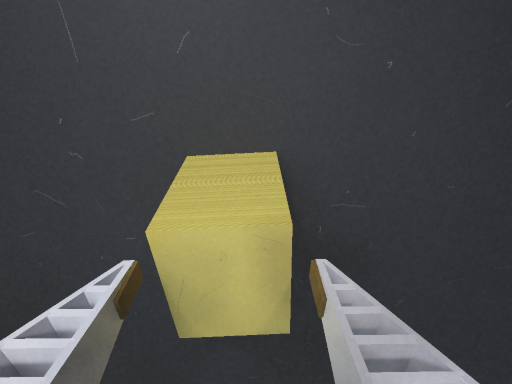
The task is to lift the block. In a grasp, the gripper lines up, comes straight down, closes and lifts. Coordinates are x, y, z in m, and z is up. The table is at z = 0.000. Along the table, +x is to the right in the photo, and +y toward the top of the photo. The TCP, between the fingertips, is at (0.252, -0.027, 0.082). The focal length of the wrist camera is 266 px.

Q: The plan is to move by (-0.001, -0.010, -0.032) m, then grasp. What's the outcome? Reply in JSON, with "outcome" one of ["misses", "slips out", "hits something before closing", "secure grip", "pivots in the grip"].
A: {"outcome": "secure grip"}
